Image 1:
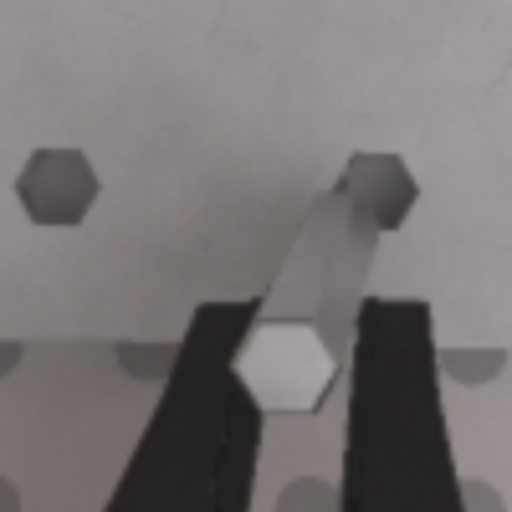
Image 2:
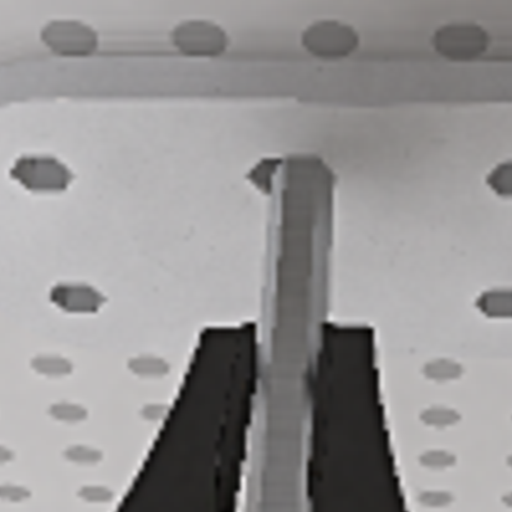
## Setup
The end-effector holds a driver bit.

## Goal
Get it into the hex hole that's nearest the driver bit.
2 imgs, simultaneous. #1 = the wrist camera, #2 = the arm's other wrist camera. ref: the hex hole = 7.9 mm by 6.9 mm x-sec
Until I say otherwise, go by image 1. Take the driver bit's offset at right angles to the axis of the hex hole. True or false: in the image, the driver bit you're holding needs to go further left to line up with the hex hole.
False

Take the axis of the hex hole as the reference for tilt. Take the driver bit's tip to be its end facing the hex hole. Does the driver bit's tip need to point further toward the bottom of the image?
Yes

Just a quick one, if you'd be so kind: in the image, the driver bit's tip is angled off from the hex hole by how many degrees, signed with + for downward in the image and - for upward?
-10.7°

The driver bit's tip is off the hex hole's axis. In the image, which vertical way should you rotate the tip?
Down

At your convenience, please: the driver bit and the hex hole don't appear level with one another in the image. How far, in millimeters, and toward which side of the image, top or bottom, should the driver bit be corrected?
Toward the top, 3.2 mm

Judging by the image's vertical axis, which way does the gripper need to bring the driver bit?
Up
